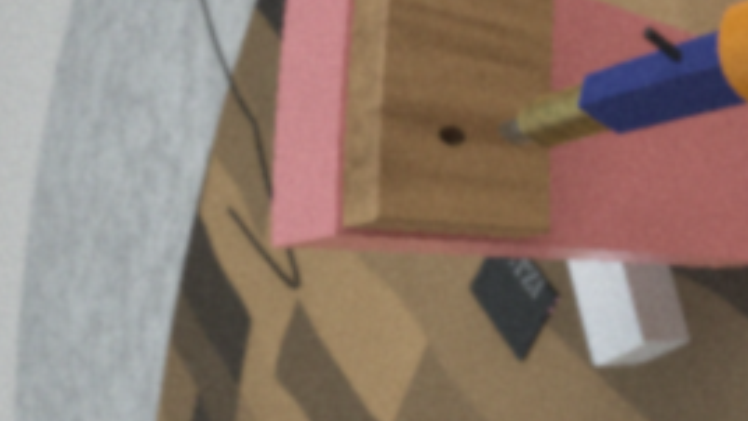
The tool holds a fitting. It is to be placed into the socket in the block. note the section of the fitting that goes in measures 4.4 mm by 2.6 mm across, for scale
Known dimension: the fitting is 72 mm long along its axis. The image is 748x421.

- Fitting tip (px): (510, 133)
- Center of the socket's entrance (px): (452, 135)
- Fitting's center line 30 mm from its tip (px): (695, 78)
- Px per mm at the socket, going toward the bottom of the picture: 7.4

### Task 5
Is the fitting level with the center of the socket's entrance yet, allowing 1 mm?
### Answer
No
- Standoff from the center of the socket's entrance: 11.8 mm
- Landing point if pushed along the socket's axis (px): (456, 147)
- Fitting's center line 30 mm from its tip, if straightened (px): (695, 91)

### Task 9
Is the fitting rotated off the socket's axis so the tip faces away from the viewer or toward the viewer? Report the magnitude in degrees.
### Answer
Toward, 1°

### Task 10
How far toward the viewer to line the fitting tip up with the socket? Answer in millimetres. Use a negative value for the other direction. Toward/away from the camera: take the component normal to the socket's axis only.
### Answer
+0.1

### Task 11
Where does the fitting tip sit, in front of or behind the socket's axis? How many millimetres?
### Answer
Behind, 0.1 mm

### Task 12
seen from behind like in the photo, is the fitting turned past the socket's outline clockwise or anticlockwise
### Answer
clockwise

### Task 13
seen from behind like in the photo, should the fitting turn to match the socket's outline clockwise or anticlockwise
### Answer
anticlockwise
